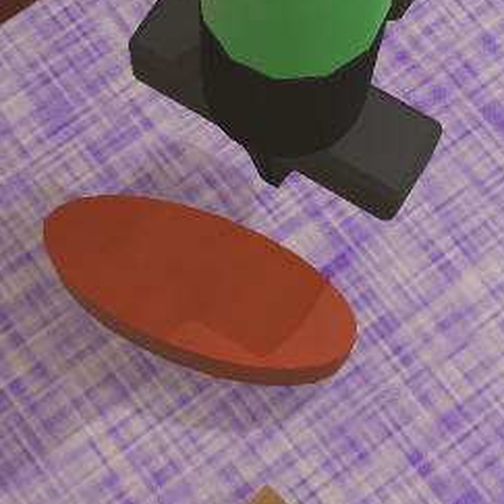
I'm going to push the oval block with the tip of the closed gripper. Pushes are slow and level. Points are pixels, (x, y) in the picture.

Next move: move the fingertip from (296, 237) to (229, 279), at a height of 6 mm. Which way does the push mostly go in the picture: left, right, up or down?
left

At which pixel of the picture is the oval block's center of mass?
(199, 292)

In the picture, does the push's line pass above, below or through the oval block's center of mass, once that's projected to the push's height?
Through it

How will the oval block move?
It slides along with almost no turn.
